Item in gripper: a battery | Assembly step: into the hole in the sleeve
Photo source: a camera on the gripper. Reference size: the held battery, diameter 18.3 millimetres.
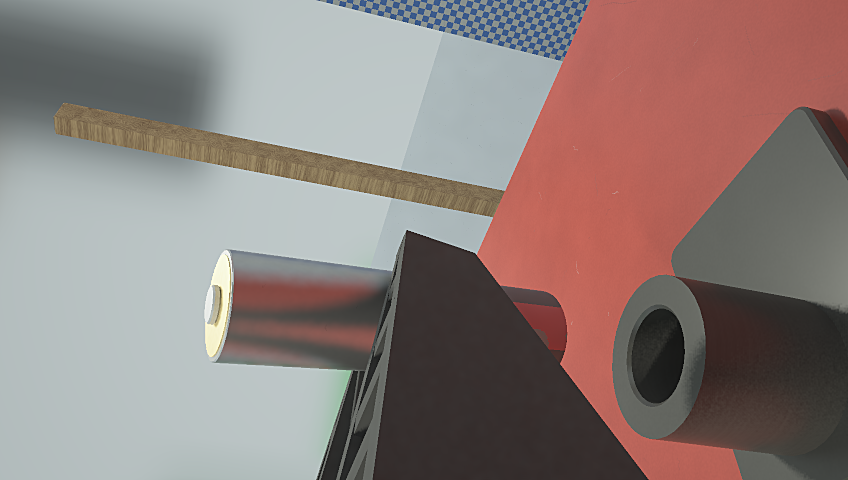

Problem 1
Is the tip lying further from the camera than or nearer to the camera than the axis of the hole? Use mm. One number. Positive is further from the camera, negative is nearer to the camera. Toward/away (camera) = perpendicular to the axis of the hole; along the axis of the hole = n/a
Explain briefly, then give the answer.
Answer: Tip at (539, 335), hole at (653, 354)
Gap along the axis ≈ 28.1 mm
Pushed straight in, it lands at (660, 354)
Its miss has a component of 7.0 px nearer to the camera
Scale that way ≈ 2.63 px/mm
Offset = 7.0 / 2.63 = 2.7 mm
=> -2.7
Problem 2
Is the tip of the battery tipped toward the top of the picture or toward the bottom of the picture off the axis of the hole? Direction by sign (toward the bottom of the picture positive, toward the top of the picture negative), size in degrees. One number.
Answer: -3
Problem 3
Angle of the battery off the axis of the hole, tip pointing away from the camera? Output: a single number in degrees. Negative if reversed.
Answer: 15
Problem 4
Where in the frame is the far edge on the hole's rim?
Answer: (629, 351)
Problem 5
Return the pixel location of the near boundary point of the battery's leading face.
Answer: (568, 339)
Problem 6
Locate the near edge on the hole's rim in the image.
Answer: (681, 359)
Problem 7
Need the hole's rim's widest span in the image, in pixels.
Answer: 95 px
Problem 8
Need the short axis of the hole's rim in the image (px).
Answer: 53 px
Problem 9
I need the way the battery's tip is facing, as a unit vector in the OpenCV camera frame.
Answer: [0.88, 0.14, 0.46]
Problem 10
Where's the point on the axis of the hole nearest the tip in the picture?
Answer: (534, 336)
